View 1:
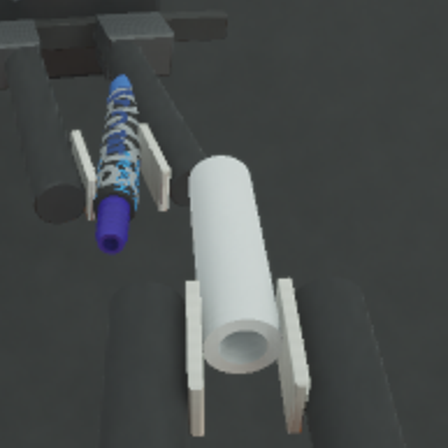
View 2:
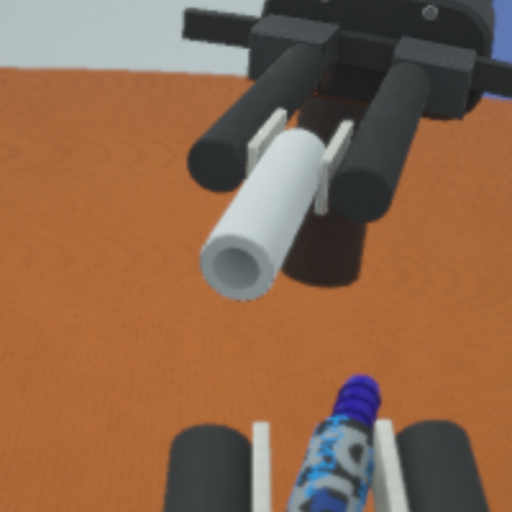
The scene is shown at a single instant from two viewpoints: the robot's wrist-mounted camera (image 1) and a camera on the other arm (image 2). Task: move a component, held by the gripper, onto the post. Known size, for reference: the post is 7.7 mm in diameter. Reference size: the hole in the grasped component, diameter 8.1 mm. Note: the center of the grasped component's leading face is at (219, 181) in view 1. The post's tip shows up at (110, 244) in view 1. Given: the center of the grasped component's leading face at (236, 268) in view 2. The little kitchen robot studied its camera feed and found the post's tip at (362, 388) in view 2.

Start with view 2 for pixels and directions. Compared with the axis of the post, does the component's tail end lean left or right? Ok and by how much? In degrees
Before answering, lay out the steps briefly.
Leading end at (236, 268)
30 mm back along its center line: (279, 191)
If it were straight, that would be at (283, 192)
The difference has a component of 3.9 px left
At about 5.05 px/mm, that's 3.9 / 5.05 = 0.8 mm
Its tail end leans asin(0.8 / 30) = 2° that way, so its leading end points right
=> left, 2 deg

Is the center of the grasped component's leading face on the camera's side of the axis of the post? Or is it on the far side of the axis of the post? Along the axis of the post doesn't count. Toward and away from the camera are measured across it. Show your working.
View 2: leading end at (236, 268), post at (362, 388)
View 1: leading end at (219, 181), post at (110, 244)
Let g be the gap along the axis, d the offset away from view 2's camera, and s the offset to the right in view 2
s ≈ -27.7 mm
In view 2 it looks 13.0 mm out along the axis: 0.65 g - 0.75 d - 0.12 s = 13.0
In view 1 it looks -15.6 mm out along the axis: 0.64 g + 0.71 d + 0.28 s = -15.6
Solving: g = 1.0 mm, d = -12.0 mm
=> camera's side

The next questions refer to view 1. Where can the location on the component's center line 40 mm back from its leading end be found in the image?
(238, 315)

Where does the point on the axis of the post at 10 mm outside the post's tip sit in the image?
(107, 273)

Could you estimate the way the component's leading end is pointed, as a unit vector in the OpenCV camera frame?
[-0.07, -0.54, 0.84]

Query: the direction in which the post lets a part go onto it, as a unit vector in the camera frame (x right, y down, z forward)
[-0.04, -0.54, 0.84]

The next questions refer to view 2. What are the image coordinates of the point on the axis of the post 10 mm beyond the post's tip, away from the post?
(372, 354)

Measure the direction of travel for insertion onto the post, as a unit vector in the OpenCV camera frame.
[-0.27, 0.53, -0.80]

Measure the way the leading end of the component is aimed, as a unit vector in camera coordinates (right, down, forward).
[-0.25, 0.54, -0.80]

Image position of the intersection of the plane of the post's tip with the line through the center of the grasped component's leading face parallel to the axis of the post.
(233, 272)

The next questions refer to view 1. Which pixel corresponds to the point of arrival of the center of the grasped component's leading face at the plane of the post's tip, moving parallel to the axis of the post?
(219, 178)

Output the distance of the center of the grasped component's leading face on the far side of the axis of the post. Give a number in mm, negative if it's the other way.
-18.7

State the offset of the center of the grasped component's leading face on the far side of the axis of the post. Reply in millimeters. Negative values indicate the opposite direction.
-18.7
